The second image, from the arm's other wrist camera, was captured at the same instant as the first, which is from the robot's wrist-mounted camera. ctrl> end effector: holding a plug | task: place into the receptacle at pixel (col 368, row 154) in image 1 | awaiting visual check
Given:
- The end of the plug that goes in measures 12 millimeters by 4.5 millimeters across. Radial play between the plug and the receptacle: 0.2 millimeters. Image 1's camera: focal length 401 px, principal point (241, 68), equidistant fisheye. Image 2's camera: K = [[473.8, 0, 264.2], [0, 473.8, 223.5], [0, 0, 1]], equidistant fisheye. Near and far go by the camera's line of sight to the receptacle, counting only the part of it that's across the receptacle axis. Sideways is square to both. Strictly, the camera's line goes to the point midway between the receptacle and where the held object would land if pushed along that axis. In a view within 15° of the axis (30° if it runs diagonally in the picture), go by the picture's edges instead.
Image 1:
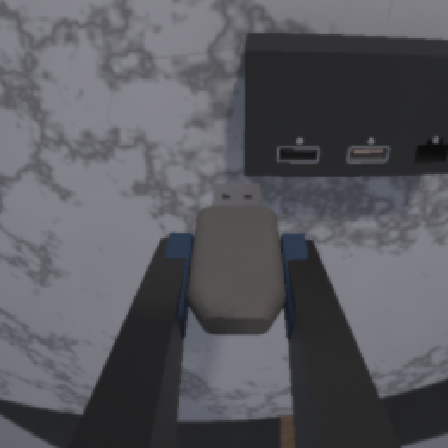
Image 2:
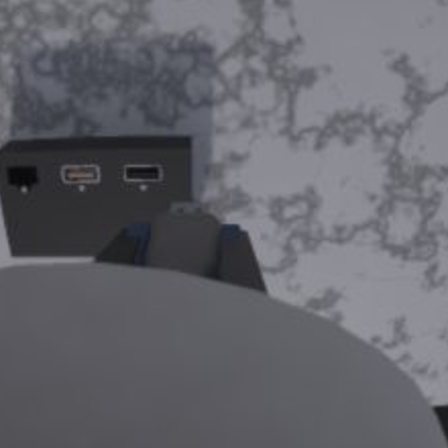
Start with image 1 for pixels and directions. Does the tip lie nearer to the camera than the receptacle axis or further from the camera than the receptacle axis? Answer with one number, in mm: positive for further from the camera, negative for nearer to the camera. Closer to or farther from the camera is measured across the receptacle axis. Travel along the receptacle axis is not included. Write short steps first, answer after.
Image 1: tip at (237, 189), receptacle at (368, 154)
Image 2: tip at (191, 208), receptacle at (80, 174)
Let g be the gap along the axis, d the offset away from image 1's camera, and s the offset to the right in image 1
s ≈ -38.6 mm
In image 1 it looks -3.5 mm out along the axis: 0.6 g + 0.77 d + 0.2 s = -3.5
In image 2 it looks -11.0 mm out along the axis: 0.42 g - 0.56 d + 0.71 s = -11.0
Solving: g = 22.7 mm, d = -12.2 mm
Answer: -12.2
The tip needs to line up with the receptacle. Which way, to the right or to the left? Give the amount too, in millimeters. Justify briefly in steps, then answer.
Tip at (237, 189), receptacle at (368, 154)
Gap along the axis ≈ 22.7 mm
Pushed straight in, it lands at (241, 143)
Its miss has a component of 124.1 px to the left
Scale that way ≈ 3.22 px/mm
Offset = 124.1 / 3.22 = 38.5 mm
Answer: 38.5 mm right
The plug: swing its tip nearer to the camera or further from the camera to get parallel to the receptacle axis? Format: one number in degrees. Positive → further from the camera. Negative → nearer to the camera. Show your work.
If it were straight, the plug would be seen about 39° from end-on
It's seen about 38° from end-on
Its rear end leans 39 - 38 = 1° nearer to the camera, so its tip points further from the camera
Answer: -1
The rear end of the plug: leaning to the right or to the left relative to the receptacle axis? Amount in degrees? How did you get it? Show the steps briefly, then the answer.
Tip at (237, 189)
30 mm back along its center line: (236, 278)
If it were straight, that would be at (228, 280)
The difference has a component of 8.6 px to the right
At about 4.87 px/mm, that's 8.6 / 4.87 = 1.8 mm
Its rear end leans asin(1.8 / 30) = 3° that way, so its tip points to the left
Answer: 3° right
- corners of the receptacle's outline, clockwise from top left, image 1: (350, 148), (388, 148), (385, 160), (348, 161)
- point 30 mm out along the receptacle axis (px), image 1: (392, 218)
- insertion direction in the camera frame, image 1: [0.05, -0.37, 0.93]
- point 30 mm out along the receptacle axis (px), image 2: (56, 208)
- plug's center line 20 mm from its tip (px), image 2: (185, 240)
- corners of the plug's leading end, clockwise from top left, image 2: (171, 201), (210, 202), (210, 215), (172, 214)
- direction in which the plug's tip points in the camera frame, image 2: [-0.06, -0.46, 0.89]
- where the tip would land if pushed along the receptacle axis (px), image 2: (193, 182)
